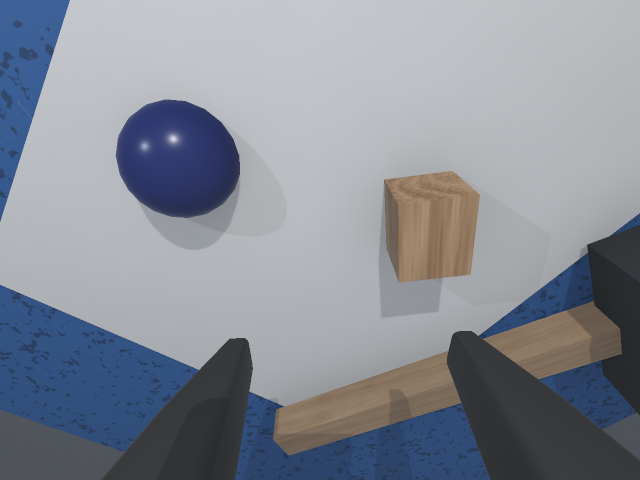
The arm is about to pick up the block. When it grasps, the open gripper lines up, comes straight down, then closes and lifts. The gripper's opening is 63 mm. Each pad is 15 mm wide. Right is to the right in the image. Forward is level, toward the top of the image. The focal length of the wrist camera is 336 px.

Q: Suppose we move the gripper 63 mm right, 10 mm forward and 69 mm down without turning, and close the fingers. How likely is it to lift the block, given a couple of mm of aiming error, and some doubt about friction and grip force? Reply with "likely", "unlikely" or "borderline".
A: unlikely

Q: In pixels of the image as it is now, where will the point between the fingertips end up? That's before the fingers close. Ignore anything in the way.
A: (465, 222)

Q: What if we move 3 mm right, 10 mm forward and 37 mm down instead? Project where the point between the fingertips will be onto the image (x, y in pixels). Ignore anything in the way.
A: (349, 260)

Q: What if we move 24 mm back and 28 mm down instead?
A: (341, 339)
